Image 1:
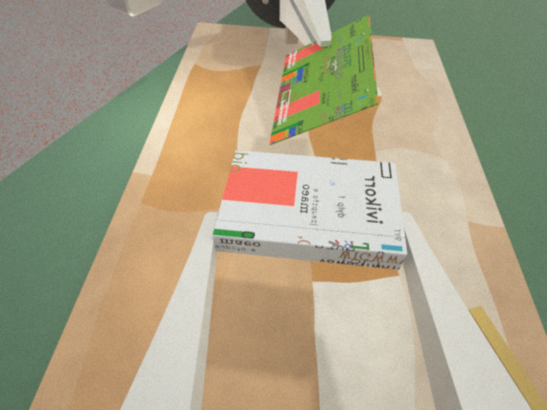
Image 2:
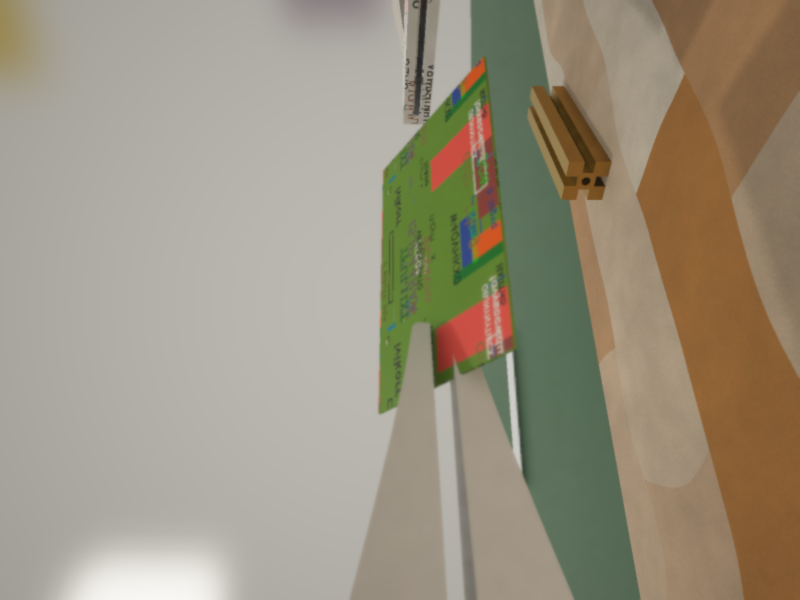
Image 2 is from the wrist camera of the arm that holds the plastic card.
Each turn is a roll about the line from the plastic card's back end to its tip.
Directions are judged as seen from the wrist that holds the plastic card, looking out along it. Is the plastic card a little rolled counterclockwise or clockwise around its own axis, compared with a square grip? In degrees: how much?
Clockwise, 30 degrees

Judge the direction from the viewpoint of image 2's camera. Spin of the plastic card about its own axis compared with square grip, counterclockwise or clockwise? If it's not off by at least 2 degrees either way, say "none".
Clockwise
